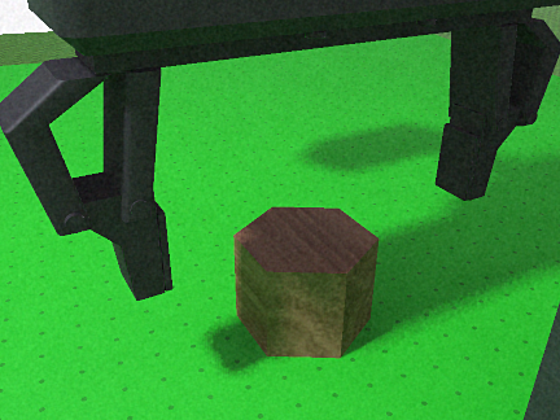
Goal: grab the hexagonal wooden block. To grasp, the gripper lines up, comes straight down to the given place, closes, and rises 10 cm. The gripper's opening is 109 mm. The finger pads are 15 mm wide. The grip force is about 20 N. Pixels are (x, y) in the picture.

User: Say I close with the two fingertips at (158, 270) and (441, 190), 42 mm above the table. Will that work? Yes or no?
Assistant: No
